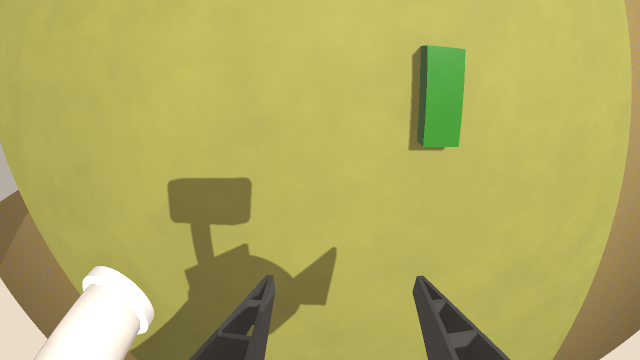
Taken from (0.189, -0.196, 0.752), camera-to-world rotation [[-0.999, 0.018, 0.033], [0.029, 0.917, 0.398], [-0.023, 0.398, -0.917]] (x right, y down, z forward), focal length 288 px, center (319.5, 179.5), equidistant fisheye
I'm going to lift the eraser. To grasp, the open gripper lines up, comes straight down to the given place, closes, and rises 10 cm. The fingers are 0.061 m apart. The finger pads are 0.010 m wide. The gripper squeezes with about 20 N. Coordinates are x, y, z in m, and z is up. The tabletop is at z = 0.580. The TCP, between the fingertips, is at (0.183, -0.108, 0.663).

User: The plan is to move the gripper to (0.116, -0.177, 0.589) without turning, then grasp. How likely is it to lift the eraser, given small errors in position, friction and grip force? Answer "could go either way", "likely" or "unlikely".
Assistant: likely

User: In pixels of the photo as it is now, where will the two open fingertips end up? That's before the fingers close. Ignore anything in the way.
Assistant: (402, 94) and (492, 103)

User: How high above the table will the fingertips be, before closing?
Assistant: 0.009 m

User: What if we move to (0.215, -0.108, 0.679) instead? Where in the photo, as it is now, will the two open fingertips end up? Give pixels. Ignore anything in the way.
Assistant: (193, 304) and (342, 316)

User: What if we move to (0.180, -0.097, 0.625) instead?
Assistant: (292, 250) and (400, 251)

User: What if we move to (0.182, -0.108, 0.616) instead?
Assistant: (289, 225) and (396, 227)

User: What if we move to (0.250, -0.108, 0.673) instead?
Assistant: (136, 284) and (258, 303)
